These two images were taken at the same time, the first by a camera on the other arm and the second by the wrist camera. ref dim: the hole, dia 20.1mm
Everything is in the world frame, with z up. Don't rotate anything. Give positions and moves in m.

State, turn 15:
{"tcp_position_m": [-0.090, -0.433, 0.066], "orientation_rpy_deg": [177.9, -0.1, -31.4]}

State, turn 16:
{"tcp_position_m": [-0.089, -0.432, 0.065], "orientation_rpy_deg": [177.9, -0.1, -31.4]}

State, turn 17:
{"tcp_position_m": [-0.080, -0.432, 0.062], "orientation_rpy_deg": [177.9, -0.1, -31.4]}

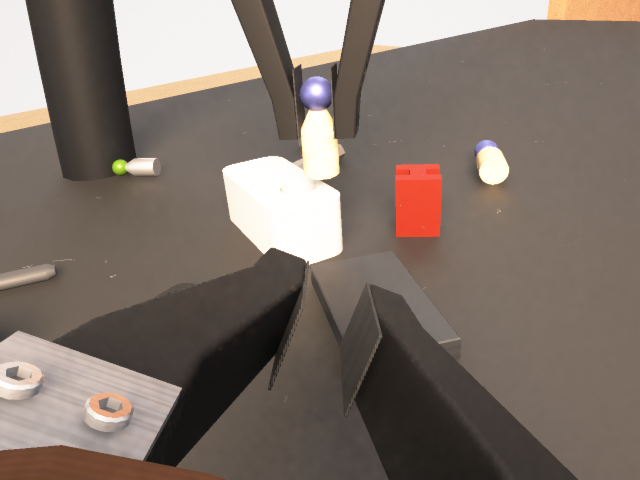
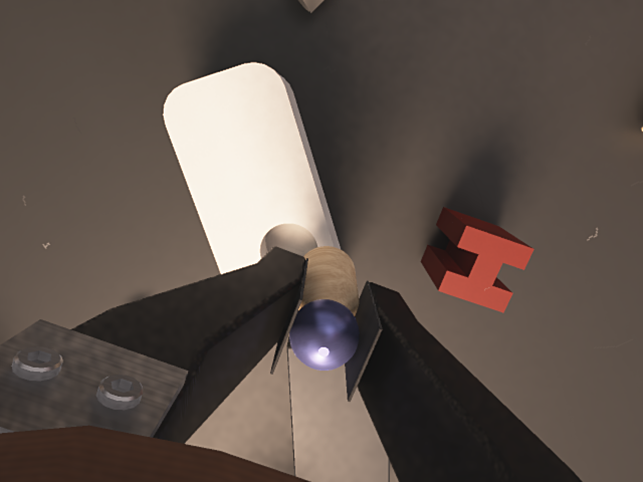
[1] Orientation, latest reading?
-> [177.9, -0.1, -31.4]
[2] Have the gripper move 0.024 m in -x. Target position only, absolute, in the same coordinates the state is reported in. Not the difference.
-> [-0.104, -0.432, 0.062]
